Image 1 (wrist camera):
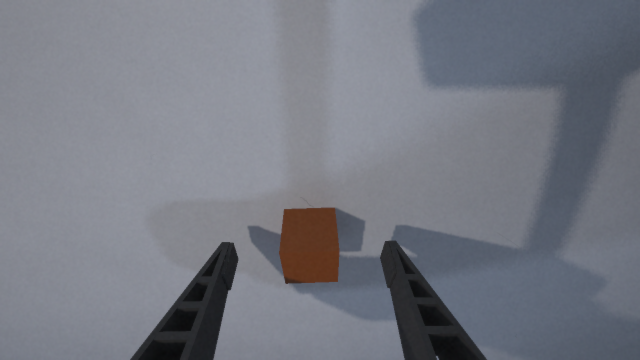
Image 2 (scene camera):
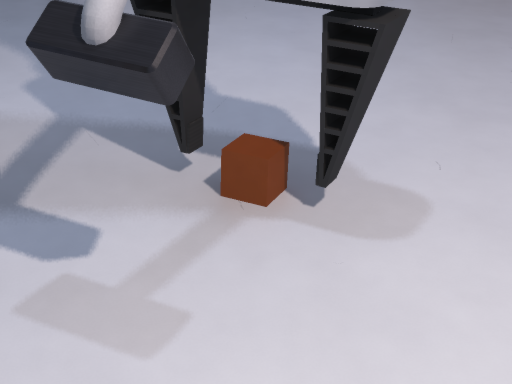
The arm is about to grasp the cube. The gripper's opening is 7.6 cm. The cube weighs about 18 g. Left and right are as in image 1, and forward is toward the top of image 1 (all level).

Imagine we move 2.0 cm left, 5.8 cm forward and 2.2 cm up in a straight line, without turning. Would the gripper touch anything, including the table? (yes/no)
no
